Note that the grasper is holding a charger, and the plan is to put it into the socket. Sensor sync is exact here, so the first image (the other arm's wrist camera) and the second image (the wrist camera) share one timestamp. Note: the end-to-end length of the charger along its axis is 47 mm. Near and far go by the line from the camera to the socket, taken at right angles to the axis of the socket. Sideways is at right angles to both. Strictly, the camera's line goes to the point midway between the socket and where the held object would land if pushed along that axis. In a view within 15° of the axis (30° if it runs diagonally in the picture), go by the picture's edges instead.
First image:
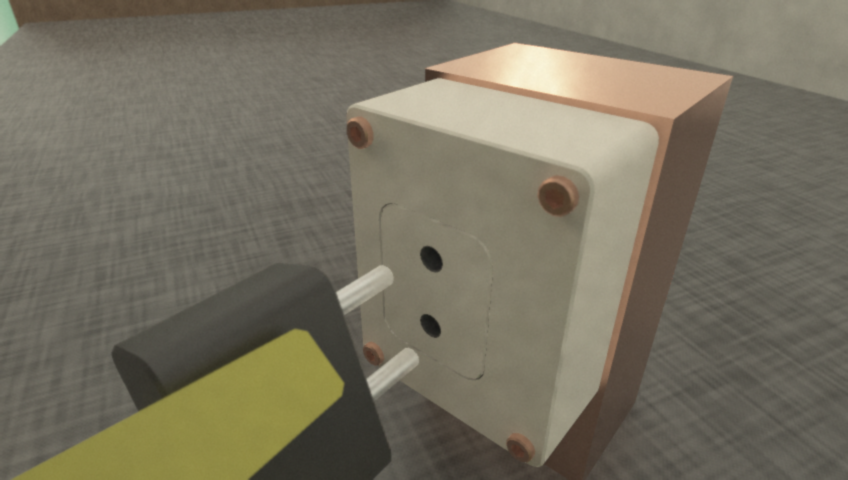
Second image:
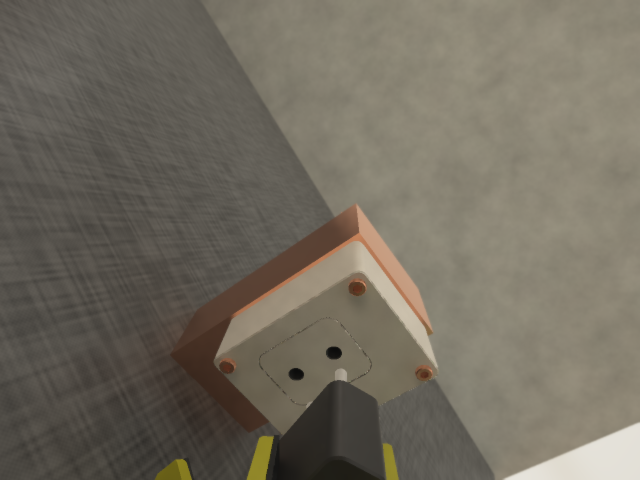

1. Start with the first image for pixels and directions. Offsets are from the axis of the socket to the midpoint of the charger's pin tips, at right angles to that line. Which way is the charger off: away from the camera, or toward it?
toward
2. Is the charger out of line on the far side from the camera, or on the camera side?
On the camera side, 5.2 mm.
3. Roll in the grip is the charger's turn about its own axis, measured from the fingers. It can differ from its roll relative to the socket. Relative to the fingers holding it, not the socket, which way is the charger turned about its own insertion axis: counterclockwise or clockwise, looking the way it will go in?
Clockwise
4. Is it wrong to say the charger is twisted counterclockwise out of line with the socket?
No
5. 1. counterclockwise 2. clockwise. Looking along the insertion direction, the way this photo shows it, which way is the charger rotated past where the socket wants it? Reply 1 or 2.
1
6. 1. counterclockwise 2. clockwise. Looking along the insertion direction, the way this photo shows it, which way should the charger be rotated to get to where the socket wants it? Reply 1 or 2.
2
